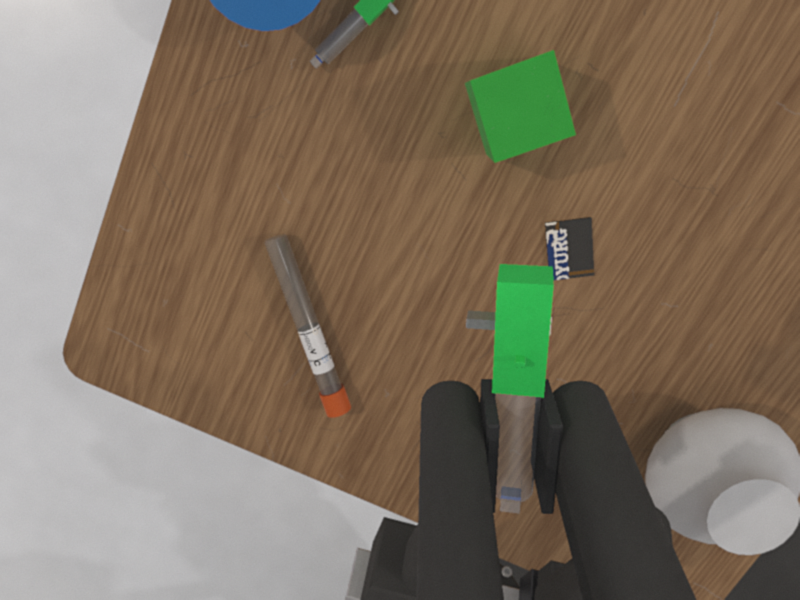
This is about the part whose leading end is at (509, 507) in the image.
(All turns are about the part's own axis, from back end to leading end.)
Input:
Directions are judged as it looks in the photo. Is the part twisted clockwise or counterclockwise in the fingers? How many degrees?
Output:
clockwise, 9 deg
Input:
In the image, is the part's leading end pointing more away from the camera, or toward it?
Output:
away
